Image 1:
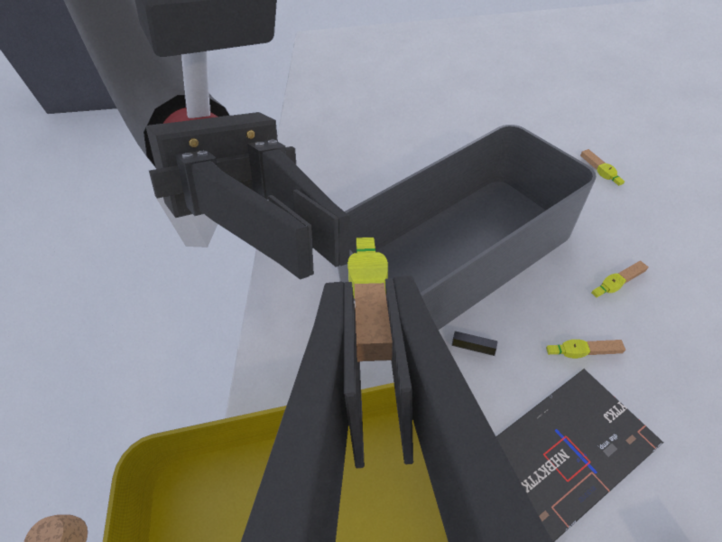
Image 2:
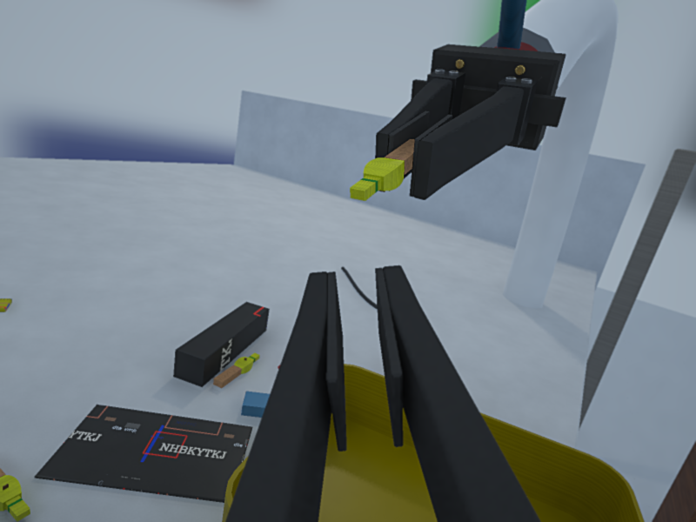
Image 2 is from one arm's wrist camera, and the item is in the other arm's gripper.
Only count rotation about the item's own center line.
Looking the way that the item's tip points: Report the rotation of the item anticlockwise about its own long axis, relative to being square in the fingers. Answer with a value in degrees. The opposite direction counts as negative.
-4
